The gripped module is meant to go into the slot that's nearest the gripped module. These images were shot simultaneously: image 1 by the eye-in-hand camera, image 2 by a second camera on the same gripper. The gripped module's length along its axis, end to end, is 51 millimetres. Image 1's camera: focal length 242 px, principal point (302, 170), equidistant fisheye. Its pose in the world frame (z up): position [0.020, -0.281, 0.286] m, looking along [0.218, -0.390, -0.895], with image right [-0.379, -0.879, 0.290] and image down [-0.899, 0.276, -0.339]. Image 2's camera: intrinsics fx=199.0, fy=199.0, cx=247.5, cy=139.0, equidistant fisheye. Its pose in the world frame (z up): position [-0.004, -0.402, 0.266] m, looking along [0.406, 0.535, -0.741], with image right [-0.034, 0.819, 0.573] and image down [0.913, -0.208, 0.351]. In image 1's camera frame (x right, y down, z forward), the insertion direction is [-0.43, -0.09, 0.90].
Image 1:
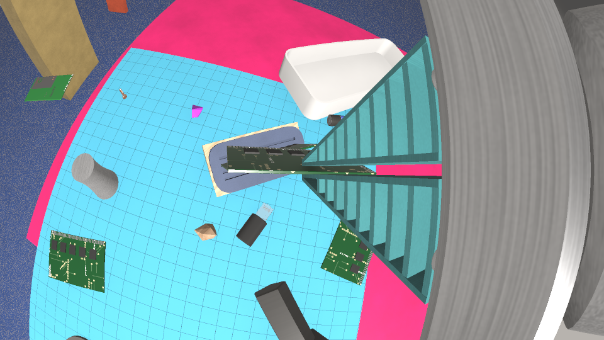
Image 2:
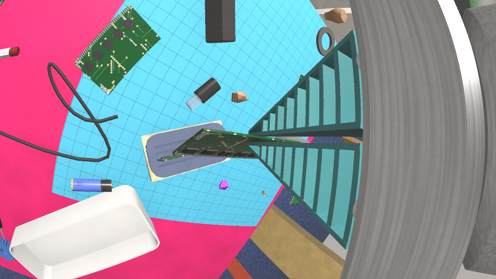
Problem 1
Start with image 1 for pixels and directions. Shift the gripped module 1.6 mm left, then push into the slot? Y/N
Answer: No. That move goes the wrong way. Swing the gripped module's back end 7° right and 12° toward the top of the picture, pivoting on its leading end. Twist it 16° counterclockwise, as seen from its back end. Move the gripped module 1.6 mm right. Then slide it straight in.
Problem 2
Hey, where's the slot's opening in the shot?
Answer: (258, 147)
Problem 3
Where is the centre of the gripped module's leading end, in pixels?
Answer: (285, 149)
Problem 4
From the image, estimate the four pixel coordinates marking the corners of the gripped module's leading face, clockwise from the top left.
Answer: (229, 145), (335, 151), (334, 153), (229, 148)
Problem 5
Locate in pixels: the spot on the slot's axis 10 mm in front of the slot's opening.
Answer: (261, 147)
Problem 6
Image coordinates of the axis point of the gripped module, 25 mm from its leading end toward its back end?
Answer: (295, 158)
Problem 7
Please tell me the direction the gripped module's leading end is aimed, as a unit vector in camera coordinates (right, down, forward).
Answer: [-0.30, -0.30, 0.91]
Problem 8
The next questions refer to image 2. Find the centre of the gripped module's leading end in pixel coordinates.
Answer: (219, 156)
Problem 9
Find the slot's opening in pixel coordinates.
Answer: (192, 157)
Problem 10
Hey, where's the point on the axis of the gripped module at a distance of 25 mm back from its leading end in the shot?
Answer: (237, 148)
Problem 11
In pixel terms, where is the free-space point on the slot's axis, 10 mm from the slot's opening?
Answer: (194, 157)
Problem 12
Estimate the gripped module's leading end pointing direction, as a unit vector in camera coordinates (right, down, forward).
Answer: [-0.62, 0.29, 0.73]
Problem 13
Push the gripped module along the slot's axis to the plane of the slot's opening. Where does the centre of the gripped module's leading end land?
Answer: (193, 157)
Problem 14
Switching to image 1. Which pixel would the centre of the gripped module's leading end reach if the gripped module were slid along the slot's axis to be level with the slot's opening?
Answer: (257, 148)
